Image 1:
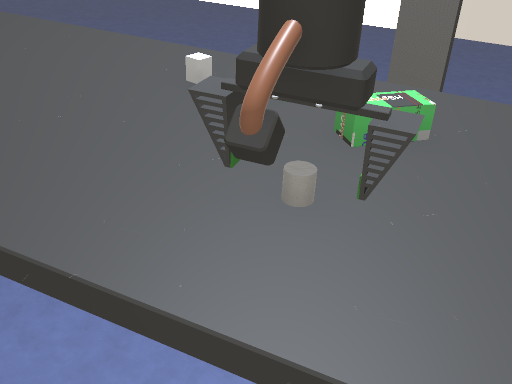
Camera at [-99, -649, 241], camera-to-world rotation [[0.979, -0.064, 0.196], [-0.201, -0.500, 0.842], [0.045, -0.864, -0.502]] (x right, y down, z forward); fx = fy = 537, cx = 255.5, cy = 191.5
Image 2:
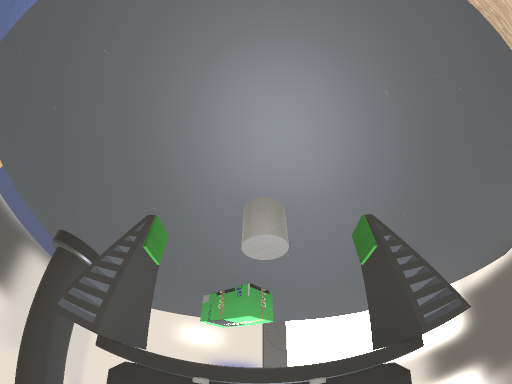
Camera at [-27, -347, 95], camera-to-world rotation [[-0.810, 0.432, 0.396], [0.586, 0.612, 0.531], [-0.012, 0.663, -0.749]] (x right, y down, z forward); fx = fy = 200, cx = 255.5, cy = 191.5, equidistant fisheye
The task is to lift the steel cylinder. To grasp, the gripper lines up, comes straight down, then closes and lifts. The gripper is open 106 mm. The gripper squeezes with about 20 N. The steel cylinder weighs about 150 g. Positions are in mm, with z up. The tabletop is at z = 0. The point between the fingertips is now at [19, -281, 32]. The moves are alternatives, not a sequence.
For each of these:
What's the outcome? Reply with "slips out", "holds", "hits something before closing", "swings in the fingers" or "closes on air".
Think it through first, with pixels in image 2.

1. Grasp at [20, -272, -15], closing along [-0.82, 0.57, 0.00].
Open fingertips: [193, 183] and [336, 183]
Their height above the table: -15 mm
Way in: a finger hits the table at [340, 205].
Answer: hits something before closing

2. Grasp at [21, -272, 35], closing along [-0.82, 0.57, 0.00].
Open fingertips: [172, 239] and [358, 238]
Their height above the table: 35 mm
Way in: clear.
Between the pads: nothing. They close 5 mm short of it.
Answer: closes on air

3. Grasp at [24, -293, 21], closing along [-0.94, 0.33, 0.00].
Open fingertips: [160, 219] and [340, 183]
Their height above the table: 21 mm
Way in: clear.
Between the pads: nothing. They close 8 mm to the side of it.
Answer: closes on air

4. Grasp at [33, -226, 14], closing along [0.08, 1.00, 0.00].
Open fingertips: [249, 212] and [308, 274]
Their height above the table: 14 mm
Way in: clear.
The fingers overlap it by 16 mm from their tips.
Width at the pads: 28 mm
Once gripped, the pads press on it head-on.
Weight: about 150 g
Center of mass: [264, 228], 1 mm horizontally from the middle of where it's gripped
The pads can hold that.
Answer: holds

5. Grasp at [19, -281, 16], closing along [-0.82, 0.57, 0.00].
Open fingertips: [172, 205] and [347, 204]
Their height above the table: 16 mm
Way in: clear.
The fingers overlap it by 14 mm from their tips.
They meet a corner or a slope.
That's too steep for friction to hold.
Answer: slips out

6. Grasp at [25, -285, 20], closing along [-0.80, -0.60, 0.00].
Open fingertips: [229, 257] and [284, 124]
Their height above the table: 20 mm
Way in: clear.
The fingers overlap it by 10 mm from their tips.
They meet a corner or a slope.
That's too steep for friction to hold.
Answer: slips out
